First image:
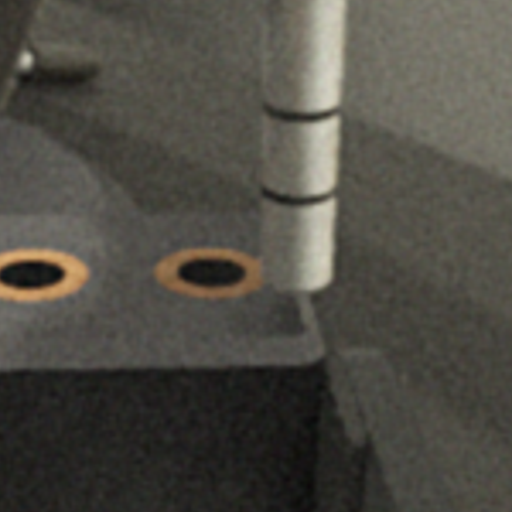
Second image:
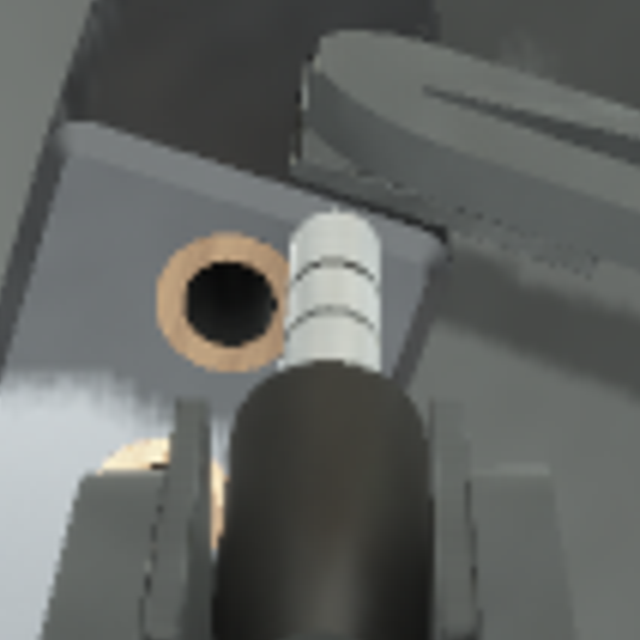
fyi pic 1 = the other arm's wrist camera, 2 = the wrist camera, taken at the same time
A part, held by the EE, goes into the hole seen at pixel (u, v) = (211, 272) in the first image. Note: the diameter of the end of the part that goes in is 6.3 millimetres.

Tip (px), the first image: (294, 283)
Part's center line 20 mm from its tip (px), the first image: (302, 70)
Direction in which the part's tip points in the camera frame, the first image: [0.01, 0.87, 0.49]
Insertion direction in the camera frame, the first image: [-0.01, 0.88, 0.48]
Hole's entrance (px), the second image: (229, 304)
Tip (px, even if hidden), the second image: (335, 248)
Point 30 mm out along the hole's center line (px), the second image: (204, 499)
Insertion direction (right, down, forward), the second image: [-0.05, -0.46, 0.89]
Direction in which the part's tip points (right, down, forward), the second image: [-0.05, -0.48, 0.87]
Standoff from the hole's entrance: 1.6 mm
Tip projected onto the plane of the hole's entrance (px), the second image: (336, 240)
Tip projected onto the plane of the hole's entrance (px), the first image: (293, 299)
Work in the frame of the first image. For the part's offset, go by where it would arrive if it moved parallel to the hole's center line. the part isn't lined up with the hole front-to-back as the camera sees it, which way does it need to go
back, away from the camera
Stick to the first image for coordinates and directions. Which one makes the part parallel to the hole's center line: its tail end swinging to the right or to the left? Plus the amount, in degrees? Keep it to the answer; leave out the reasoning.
Right, 1.4°
